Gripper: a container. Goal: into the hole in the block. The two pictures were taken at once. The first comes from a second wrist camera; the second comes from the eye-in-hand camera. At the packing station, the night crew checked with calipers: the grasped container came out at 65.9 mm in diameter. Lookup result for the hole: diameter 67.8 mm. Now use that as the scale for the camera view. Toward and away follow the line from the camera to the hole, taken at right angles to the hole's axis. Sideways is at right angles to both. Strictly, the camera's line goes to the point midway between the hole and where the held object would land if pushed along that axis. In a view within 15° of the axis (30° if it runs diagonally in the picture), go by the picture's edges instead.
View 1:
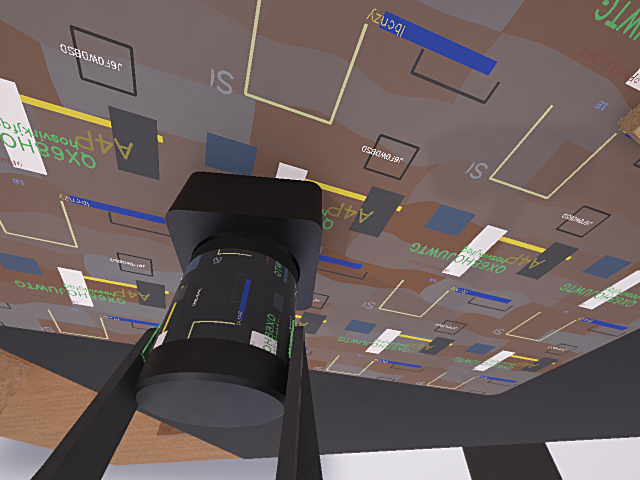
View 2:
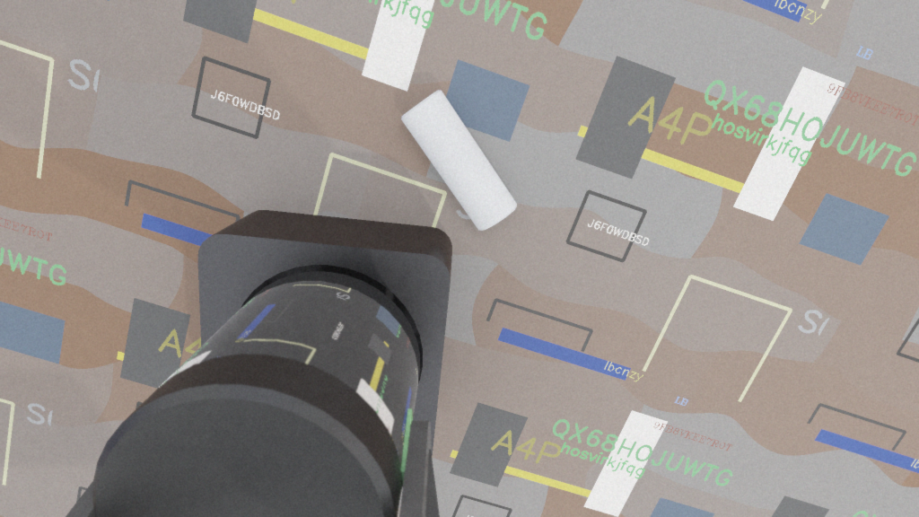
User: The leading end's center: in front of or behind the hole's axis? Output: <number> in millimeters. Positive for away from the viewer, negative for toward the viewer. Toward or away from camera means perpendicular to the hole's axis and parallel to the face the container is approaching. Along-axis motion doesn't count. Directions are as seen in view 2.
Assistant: 0.2
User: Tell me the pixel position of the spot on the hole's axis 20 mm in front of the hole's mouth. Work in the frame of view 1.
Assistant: (240, 297)
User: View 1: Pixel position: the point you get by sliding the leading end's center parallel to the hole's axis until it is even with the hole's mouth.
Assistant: (246, 270)
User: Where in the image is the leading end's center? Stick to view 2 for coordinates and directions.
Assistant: (327, 358)
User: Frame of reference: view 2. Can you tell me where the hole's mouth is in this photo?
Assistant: (327, 356)
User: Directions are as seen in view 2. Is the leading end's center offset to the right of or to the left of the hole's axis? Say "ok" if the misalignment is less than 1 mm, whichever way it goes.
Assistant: ok
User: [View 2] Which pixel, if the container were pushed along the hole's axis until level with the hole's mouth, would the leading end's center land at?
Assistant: (327, 357)
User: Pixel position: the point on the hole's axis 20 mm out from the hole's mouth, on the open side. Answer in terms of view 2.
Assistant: (312, 385)
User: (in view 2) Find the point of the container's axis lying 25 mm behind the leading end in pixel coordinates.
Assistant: (307, 396)
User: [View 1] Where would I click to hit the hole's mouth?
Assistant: (246, 271)
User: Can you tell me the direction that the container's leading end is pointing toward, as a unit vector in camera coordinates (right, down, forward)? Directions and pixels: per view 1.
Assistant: [0.00, -0.69, 0.72]
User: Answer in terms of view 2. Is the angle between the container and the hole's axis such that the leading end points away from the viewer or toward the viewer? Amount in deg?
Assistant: 0.1 degrees away
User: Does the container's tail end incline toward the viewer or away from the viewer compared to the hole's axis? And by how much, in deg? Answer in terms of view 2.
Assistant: 0.1 degrees toward
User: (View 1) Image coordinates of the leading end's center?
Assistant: (245, 272)
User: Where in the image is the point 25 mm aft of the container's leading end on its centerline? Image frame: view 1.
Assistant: (237, 306)
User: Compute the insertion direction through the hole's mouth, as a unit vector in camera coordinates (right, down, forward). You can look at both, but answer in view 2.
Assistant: [0.01, -0.29, 0.96]
